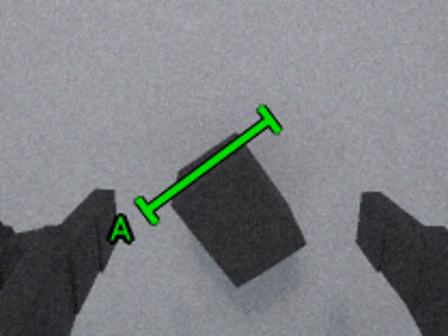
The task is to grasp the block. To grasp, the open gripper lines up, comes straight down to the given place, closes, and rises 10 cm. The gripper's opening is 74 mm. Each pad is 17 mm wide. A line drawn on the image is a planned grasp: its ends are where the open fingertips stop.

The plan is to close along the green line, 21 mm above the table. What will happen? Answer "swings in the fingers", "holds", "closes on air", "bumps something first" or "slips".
holds
